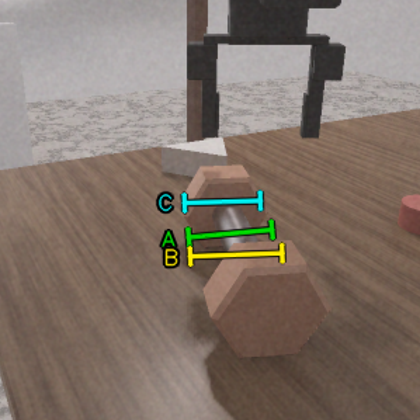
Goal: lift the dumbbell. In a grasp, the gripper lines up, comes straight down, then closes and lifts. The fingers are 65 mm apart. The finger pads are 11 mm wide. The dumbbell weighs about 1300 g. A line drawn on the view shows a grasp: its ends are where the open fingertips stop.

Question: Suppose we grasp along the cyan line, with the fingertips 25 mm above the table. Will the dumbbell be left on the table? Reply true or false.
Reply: true
